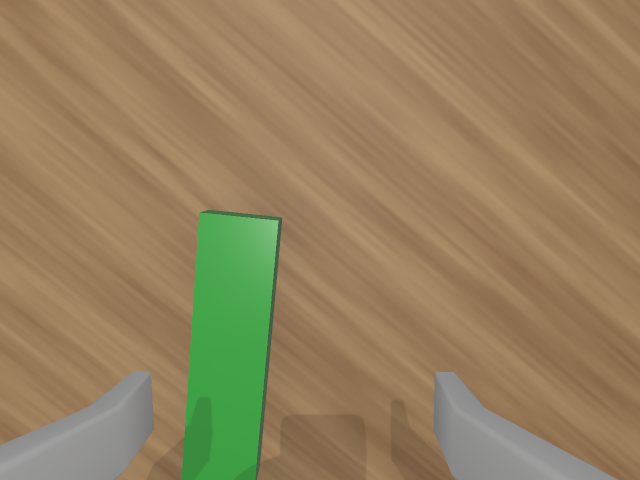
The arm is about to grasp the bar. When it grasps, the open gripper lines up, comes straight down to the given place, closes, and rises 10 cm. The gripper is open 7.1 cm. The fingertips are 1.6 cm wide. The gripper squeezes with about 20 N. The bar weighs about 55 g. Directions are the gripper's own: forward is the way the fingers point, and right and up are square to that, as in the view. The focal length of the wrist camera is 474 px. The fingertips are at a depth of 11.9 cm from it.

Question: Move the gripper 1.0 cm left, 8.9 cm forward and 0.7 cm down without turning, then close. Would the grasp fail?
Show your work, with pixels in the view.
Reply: Open fingertips: (205, 321) and (366, 321)
Their height above the table: 0.6 cm
Way in: a finger hits the bar at (190, 346).
Answer: Yes
